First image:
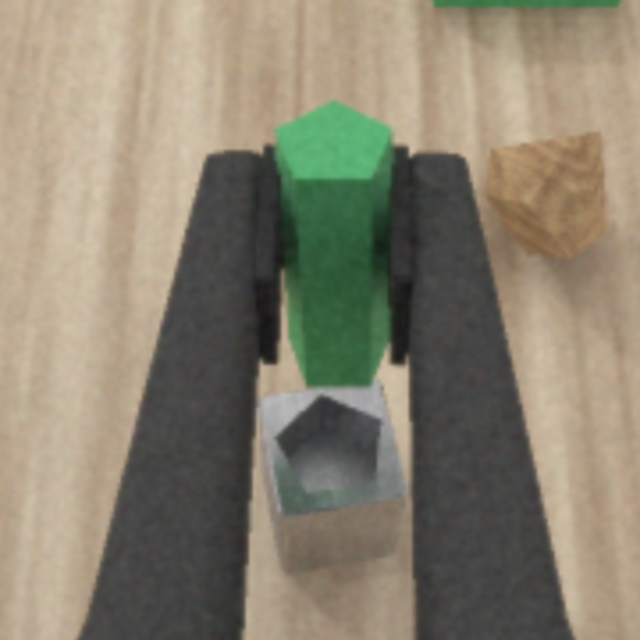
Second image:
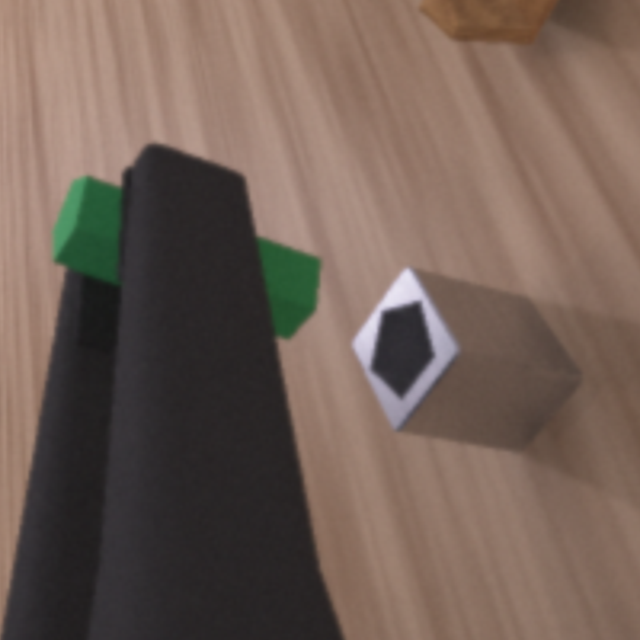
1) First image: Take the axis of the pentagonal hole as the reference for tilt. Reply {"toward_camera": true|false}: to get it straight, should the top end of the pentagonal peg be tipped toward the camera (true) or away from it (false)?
{"toward_camera": true}

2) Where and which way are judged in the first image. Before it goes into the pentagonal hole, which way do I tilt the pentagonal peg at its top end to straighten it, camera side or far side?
Camera side

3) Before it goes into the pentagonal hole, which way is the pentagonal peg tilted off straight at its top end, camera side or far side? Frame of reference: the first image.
Far side

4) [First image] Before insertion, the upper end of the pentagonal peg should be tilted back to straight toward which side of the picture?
Right

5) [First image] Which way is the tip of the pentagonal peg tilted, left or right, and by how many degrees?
Right, 2.9 degrees

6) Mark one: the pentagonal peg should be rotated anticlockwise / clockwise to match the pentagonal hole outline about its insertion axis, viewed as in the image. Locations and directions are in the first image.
anticlockwise

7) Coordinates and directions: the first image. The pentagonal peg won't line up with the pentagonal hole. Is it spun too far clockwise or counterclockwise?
It's spun 12.2° too far clockwise.

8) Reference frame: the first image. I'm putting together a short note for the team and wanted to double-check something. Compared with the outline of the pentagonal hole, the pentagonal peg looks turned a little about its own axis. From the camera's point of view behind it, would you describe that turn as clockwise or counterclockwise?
Clockwise

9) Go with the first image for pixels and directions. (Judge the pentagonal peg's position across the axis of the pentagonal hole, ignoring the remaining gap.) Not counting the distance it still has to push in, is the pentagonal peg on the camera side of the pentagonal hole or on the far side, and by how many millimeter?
On the far side, 5.0 mm.

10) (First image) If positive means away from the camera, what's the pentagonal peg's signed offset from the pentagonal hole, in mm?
+5.0 mm
